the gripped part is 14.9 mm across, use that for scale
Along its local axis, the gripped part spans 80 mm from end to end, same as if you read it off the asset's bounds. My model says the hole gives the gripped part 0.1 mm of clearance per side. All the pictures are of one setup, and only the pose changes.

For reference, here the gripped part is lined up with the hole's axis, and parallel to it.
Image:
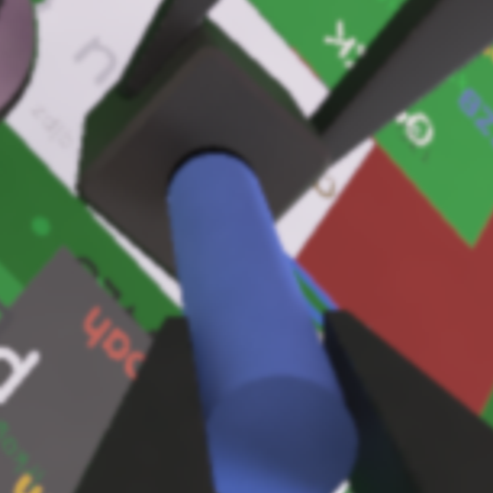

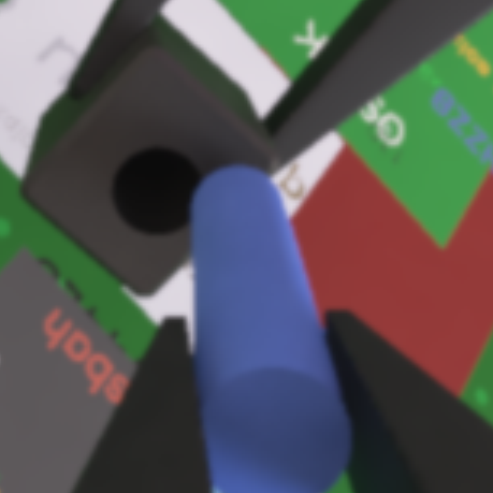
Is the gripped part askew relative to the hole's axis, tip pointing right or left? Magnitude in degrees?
2.7° right
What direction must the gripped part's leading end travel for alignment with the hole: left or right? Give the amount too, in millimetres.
12.1 mm left

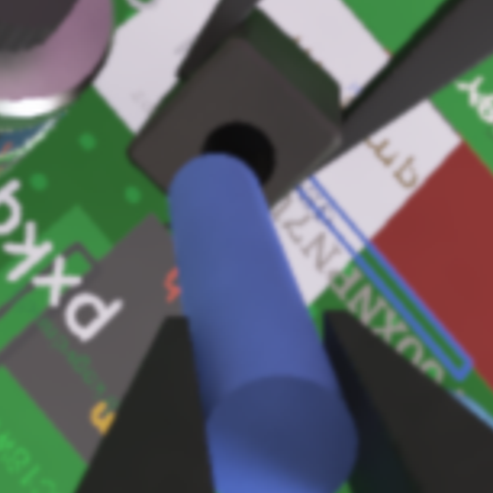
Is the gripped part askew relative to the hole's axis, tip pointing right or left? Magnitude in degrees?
10.2° left
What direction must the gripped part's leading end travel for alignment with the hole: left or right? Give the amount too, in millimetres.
0.3 mm right

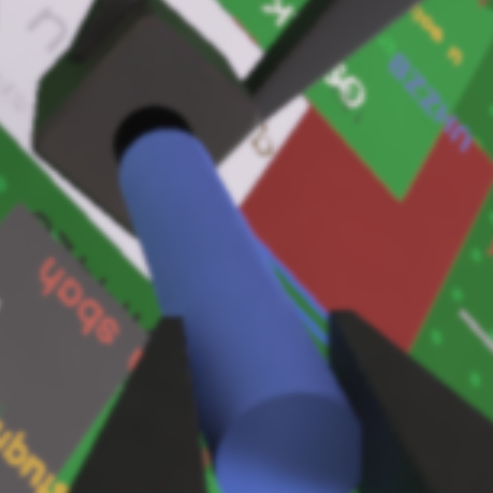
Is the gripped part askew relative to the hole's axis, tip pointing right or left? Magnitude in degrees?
3.5° left

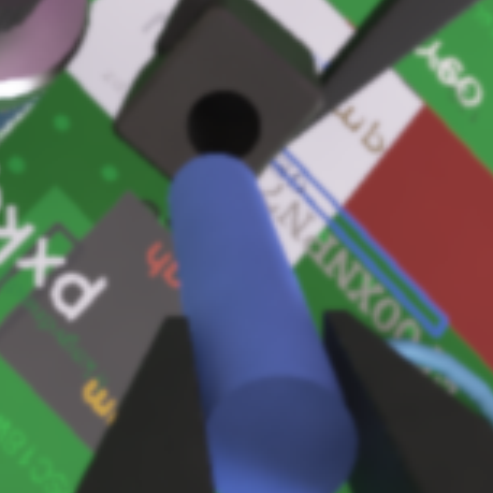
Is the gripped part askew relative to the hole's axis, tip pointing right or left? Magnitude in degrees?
6.6° left
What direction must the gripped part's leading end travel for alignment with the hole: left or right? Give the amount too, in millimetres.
0.0 mm

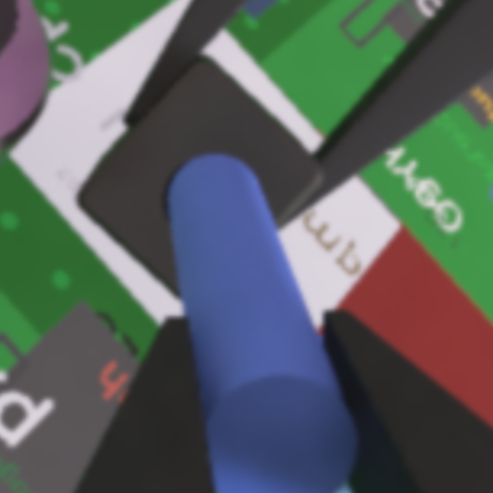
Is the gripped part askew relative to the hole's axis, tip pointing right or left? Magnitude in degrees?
3.6° left
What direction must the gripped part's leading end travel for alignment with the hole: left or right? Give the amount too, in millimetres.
1.1 mm left
